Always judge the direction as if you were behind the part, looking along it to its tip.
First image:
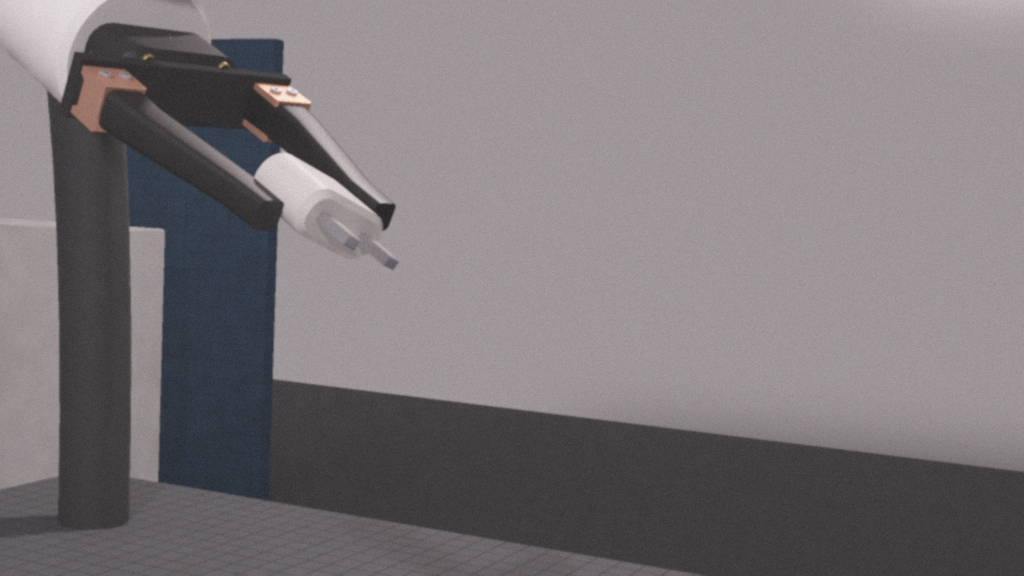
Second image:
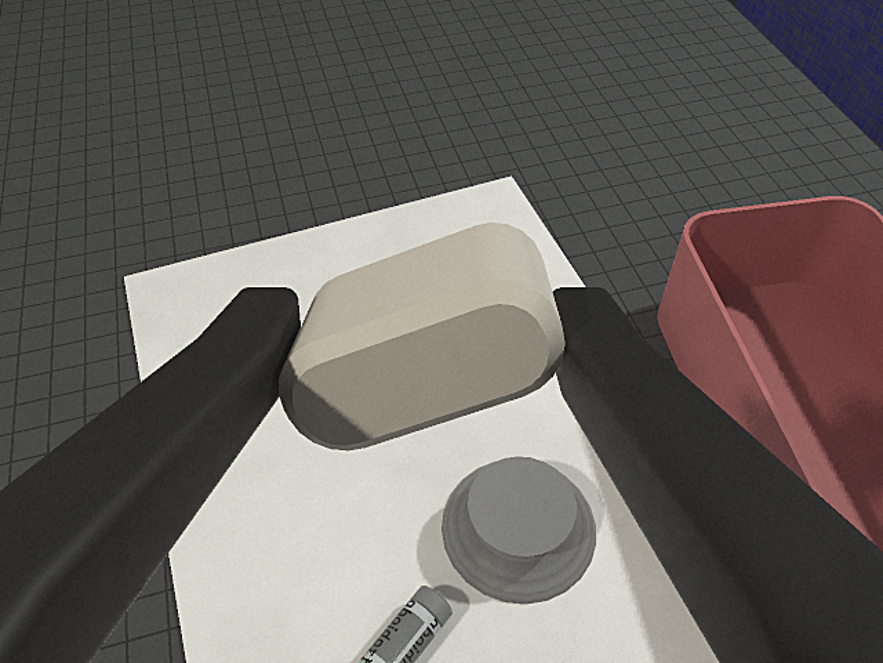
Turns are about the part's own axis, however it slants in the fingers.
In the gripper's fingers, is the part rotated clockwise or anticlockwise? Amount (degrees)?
21° anticlockwise
